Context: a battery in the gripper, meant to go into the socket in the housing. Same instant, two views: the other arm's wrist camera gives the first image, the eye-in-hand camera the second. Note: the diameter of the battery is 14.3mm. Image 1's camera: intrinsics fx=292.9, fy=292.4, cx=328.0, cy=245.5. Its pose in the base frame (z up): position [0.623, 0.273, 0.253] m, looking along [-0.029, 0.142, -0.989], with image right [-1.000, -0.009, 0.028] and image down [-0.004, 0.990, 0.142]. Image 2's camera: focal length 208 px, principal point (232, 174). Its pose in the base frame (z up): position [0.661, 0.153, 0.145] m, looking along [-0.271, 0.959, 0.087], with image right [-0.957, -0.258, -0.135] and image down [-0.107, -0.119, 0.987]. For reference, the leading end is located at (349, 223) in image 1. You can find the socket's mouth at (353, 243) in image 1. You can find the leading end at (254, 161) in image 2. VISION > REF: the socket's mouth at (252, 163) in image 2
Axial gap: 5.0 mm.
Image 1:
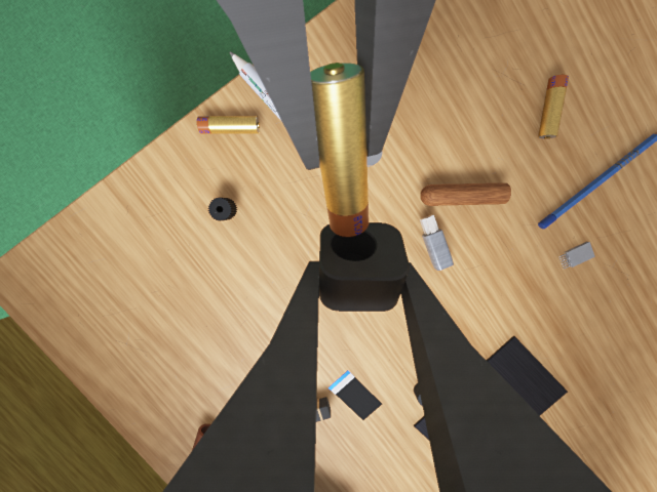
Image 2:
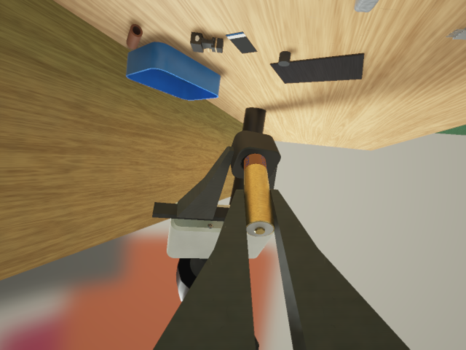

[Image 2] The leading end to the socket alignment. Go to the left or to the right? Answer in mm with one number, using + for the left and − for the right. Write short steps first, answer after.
Leading end at (254, 161), socket at (252, 163)
Gap along the axis ≈ 5.0 mm
Pushed straight in, it lands at (253, 157)
Its miss has a component of 2.1 px to the right
Scale that way ≈ 1.48 px/mm
Offset = 2.1 / 1.48 = 1.4 mm
=> 1.4
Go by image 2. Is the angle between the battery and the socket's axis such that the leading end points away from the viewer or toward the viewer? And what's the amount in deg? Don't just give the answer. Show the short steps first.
Leading end at (254, 161)
50 mm back along its center line: (259, 229)
If it were straight, that would be at (274, 230)
The difference has a component of 3.1 px toward the viewer
At about 1.04 px/mm, that's 3.1 / 1.04 = 3.0 mm
Its back end leans asin(3.0 / 50) = 3° that way, so its leading end points away from the viewer
=> Away, 3°
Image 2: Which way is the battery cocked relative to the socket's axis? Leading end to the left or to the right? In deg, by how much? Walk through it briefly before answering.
Leading end at (254, 161)
50 mm back along its center line: (259, 229)
If it were straight, that would be at (274, 230)
The difference has a component of 14.2 px to the left
At about 2.09 px/mm, that's 14.2 / 2.09 = 6.8 mm
Its back end leans asin(6.8 / 50) = 8° that way, so its leading end points to the right
=> Right, 8°
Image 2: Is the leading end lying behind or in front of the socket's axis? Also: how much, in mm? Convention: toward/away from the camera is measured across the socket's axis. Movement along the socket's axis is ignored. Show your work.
Image 2: leading end at (254, 161), socket at (252, 163)
Image 1: leading end at (349, 223), socket at (353, 243)
Let g be the gap along the axis, d the offset away from image 2's camera, and s the offset to the right in image 2
s ≈ 1.4 mm
In image 2 it looks -0.5 mm out along the axis: 0.69 g + 0.73 d - 0.01 s = -0.5
In image 1 it looks 7.1 mm out along the axis: 0.7 g - 0.54 d + 0.46 s = 7.1
Solving: g = 5.0 mm, d = -5.4 mm
=> In front, 5.4 mm
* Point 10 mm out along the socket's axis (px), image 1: (356, 222)
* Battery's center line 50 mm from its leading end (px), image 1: (334, 71)
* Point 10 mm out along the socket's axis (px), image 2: (255, 173)
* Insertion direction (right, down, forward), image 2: [-0.12, -0.70, 0.70]
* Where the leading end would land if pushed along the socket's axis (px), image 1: (348, 233)
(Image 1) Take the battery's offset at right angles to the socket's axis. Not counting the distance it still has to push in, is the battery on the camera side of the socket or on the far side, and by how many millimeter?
On the far side, 5.1 mm.
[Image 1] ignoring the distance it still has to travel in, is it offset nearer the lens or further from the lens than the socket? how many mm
further from the lens, 5.1 mm
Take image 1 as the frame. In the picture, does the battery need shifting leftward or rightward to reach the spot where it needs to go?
It needs shifting rightward.
